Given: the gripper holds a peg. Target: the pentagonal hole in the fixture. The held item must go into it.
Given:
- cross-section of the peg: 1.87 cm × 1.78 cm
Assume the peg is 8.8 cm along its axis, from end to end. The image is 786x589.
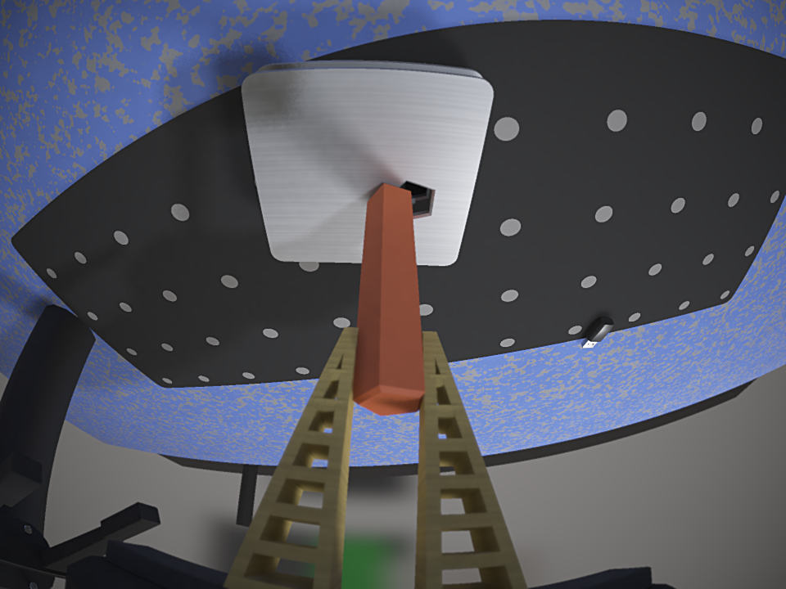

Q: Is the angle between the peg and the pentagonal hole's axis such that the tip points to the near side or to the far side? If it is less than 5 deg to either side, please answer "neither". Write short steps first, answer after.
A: Tip at (390, 200)
50 mm back along its center line: (390, 290)
If it were straight, that would be at (392, 289)
The difference has a component of 1.8 px to the far side
At about 2.16 px/mm, that's 1.8 / 2.16 = 0.8 mm
Its tail end leans asin(0.8 / 50) = 1° that way, so its tip points to the near side
=> neither

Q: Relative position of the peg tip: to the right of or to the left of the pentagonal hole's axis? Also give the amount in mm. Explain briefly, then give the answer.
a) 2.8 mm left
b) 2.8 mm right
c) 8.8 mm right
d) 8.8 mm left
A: Tip at (390, 200), pentagonal hole at (412, 201)
Gap along the axis ≈ 0.3 mm
Pushed straight in, it lands at (390, 200)
Its miss has a component of 21.1 px left
Scale that way ≈ 2.39 px/mm
Offset = 21.1 / 2.39 = 8.8 mm
=> d

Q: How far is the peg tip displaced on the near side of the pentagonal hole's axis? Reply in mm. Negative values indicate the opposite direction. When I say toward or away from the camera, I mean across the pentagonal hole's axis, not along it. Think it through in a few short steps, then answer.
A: Tip at (390, 200), pentagonal hole at (412, 201)
Gap along the axis ≈ 0.3 mm
Pushed straight in, it lands at (390, 200)
Its miss has a component of 2.6 px to the near side
Scale that way ≈ 1.98 px/mm
Offset = 2.6 / 1.98 = 1.3 mm
=> 1.3

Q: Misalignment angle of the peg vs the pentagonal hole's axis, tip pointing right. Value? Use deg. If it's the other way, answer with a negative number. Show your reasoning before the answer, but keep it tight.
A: Tip at (390, 200)
50 mm back along its center line: (390, 290)
If it were straight, that would be at (392, 289)
The difference has a component of 1.4 px left
At about 3.19 px/mm, that's 1.4 / 3.19 = 0.4 mm
Its tail end leans asin(0.4 / 50) = 0° that way
=> 0

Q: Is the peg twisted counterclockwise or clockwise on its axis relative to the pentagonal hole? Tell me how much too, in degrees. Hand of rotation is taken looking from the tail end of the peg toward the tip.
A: counterclockwise, 1 deg
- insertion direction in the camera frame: [-0.02, -0.74, 0.67]
